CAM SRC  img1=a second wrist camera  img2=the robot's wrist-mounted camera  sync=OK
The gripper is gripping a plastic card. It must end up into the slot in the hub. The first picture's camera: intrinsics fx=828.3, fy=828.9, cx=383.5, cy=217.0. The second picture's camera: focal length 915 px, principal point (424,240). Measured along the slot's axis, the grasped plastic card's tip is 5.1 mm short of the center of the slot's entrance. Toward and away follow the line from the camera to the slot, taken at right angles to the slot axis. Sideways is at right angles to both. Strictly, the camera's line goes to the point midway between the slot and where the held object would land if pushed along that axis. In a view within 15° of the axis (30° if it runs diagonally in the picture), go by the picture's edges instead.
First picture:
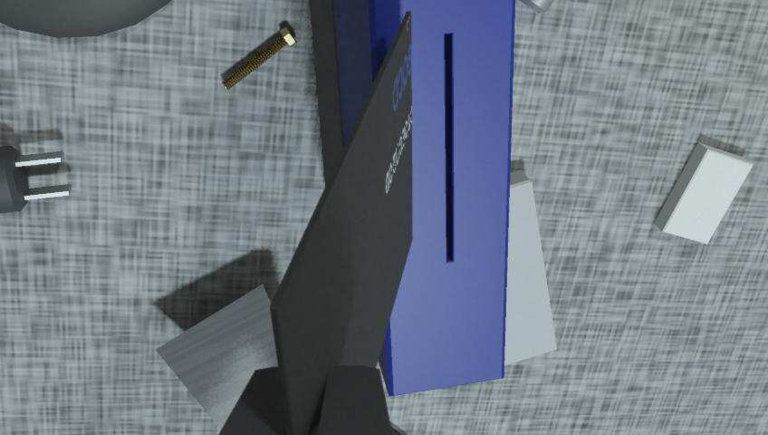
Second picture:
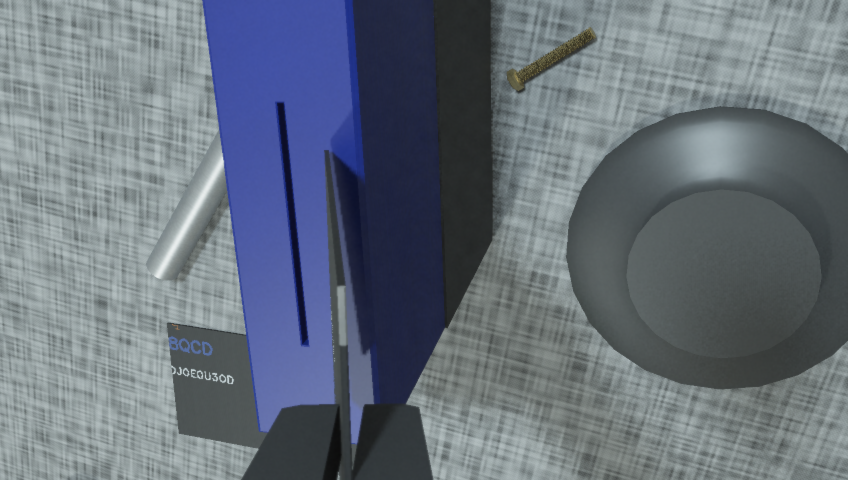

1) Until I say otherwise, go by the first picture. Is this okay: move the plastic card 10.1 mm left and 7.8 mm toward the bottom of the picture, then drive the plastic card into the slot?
Not yet. That move goes the wrong way. Tilt the plastic card's rear end 22 degrees right and 8 degrees toward the top of the picture, pivoting on its tip. Move the plastic card 10.1 mm right and 7.8 mm toward the bottom of the picture. Then push it straight in.
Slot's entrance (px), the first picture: (449,156)
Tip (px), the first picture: (410,134)
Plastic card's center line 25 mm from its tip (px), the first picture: (387,200)
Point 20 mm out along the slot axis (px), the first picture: (475,194)
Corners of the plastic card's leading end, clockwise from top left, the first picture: (406,17), (411,17), (412,233), (408,232)
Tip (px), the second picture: (331,280)
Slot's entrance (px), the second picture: (293,231)
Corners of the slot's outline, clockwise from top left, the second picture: (276,106), (283,107), (307,342), (301,342)
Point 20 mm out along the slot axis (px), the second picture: (252,270)
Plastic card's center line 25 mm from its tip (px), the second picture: (335,323)
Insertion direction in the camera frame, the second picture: [0.26, -0.38, 0.89]
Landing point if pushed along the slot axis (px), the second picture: (340,270)
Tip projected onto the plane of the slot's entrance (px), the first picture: (405,126)

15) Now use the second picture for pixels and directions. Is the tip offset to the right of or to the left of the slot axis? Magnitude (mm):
12.8 mm right

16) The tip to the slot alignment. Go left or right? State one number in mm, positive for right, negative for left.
-12.8
